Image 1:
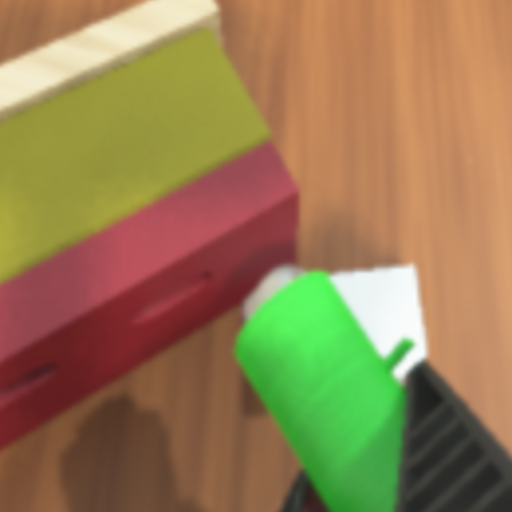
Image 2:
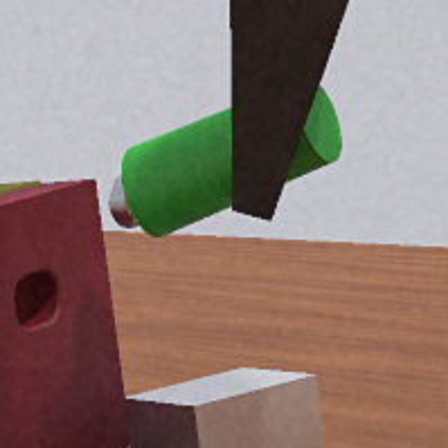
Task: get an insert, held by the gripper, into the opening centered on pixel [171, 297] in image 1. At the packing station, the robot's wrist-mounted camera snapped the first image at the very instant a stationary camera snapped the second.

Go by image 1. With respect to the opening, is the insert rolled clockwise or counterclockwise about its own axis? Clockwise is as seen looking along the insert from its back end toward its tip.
counterclockwise

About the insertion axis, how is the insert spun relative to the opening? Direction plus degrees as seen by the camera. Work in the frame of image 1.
CCW 30°

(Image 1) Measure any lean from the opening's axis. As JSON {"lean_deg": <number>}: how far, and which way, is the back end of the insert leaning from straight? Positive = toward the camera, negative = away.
{"lean_deg": 16}

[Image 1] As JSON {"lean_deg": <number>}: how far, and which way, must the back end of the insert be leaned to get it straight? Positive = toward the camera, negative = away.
{"lean_deg": -16}

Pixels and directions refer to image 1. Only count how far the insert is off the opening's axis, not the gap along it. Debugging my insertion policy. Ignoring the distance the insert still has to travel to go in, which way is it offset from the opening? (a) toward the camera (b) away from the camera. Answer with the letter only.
a
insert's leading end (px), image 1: (267,291)
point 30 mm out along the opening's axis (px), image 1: (242,453)
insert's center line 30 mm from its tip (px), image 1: (362,439)
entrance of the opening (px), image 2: (38,299)
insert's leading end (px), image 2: (121,202)
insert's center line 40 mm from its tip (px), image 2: (307,124)
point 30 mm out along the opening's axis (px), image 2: (184,291)
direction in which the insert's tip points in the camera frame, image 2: [-0.79, 0.37, 0.48]
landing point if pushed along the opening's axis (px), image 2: (65,206)
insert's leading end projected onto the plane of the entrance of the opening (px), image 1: (237,232)

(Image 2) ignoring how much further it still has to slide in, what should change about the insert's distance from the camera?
make it closer

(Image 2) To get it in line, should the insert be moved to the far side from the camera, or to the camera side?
To the camera side, 12.5 mm.
